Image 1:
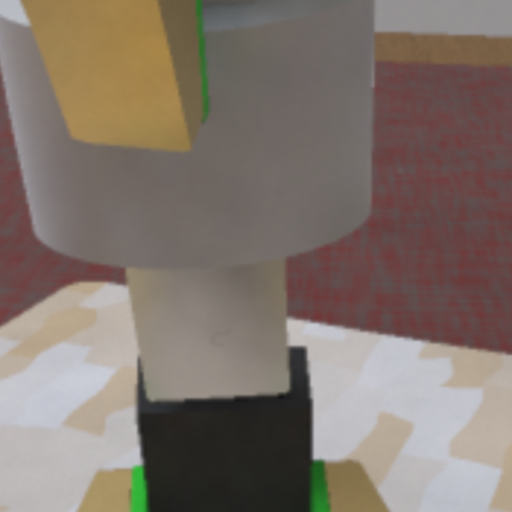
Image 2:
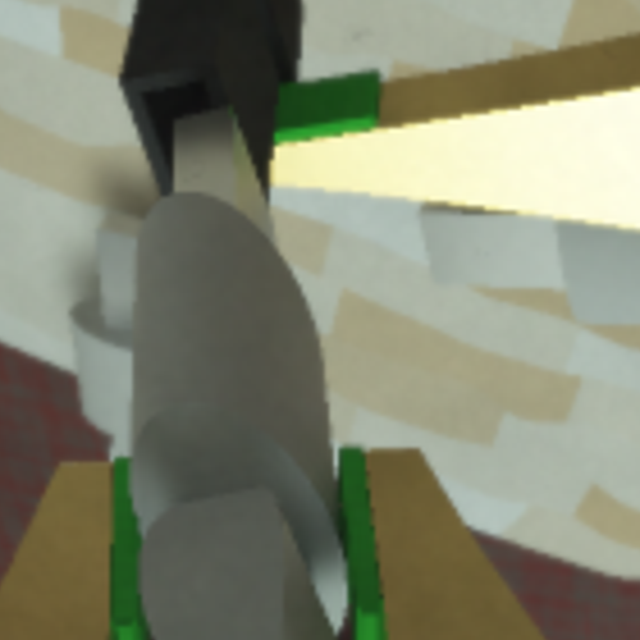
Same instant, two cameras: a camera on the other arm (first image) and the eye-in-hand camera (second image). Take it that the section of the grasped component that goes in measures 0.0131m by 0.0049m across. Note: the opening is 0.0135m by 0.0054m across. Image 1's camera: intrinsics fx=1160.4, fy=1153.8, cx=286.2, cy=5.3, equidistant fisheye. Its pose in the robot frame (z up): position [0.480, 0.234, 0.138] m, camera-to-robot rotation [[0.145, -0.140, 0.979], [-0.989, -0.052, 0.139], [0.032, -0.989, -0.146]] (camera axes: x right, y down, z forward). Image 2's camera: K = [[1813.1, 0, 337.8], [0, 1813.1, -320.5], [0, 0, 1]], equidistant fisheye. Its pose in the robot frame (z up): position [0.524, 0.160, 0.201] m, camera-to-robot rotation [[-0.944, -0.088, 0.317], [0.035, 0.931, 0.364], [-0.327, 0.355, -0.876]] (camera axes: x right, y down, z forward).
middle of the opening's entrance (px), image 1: (223,379)
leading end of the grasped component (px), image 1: (217,378)
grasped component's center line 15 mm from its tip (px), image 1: (206,266)
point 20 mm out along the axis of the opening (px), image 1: (214,217)
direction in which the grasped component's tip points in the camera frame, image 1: [0.02, 0.85, 0.52]
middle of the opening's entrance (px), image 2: (194,150)
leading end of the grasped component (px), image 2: (225,169)
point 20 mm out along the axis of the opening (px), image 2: (172,299)
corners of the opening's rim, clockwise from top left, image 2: (142,93), (202,82), (245,205), (187,216)
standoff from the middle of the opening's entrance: 3.0 mm
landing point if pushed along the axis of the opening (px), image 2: (227,149)
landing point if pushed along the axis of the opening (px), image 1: (219,400)

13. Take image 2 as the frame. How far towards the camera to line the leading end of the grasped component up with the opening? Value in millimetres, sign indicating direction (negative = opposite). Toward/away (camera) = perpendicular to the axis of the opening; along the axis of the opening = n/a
-0.7

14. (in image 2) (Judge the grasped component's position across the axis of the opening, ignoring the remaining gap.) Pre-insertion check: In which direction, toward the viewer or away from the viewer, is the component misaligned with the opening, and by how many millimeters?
Toward the viewer, 0.7 mm

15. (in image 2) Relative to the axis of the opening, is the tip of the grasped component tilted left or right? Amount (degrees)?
5° left

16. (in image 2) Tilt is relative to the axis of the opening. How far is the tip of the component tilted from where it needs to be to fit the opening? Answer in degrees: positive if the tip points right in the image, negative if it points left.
-5°

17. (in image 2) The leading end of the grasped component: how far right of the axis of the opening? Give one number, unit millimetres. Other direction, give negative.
2.8

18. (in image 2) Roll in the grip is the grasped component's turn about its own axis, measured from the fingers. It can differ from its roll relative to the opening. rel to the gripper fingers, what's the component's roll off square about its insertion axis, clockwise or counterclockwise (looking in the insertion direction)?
counterclockwise

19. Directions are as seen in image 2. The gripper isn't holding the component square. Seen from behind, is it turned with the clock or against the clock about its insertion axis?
It's turned against the clock.
